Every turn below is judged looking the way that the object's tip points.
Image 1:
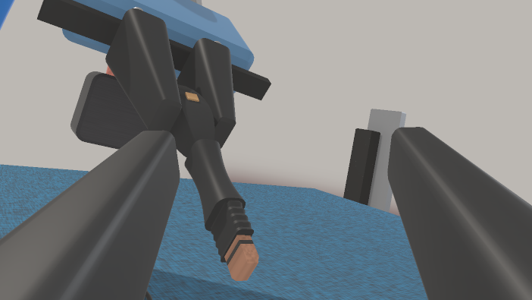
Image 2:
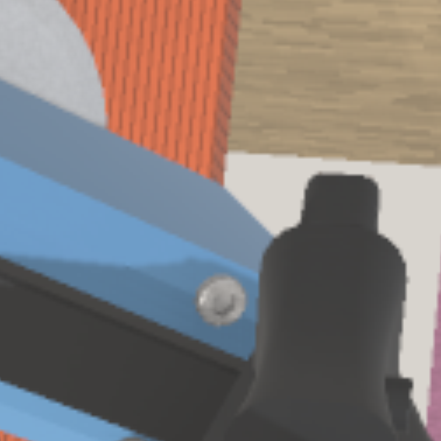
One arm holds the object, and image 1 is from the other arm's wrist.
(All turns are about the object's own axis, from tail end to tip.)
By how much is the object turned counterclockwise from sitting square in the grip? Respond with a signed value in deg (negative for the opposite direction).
-5
